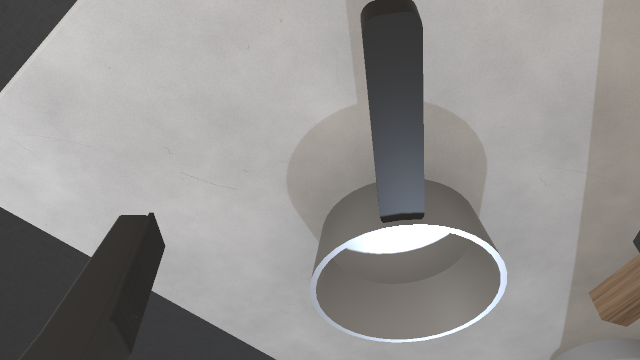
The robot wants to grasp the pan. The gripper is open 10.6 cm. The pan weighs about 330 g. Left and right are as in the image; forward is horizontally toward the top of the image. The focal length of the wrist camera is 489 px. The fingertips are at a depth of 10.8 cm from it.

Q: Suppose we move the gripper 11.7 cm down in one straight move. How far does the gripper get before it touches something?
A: All the way

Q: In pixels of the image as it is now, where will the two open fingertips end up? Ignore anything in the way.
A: (233, 14) and (499, 8)

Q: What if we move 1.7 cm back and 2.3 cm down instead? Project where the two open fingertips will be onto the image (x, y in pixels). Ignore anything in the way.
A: (193, 209) and (575, 204)

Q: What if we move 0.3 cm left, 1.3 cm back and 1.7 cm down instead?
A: (174, 216) and (576, 212)

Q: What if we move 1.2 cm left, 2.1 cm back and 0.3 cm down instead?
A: (135, 276) and (553, 272)

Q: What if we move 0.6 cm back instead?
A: (165, 247) and (630, 242)

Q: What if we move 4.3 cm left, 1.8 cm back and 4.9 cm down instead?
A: (75, 154) and (405, 149)
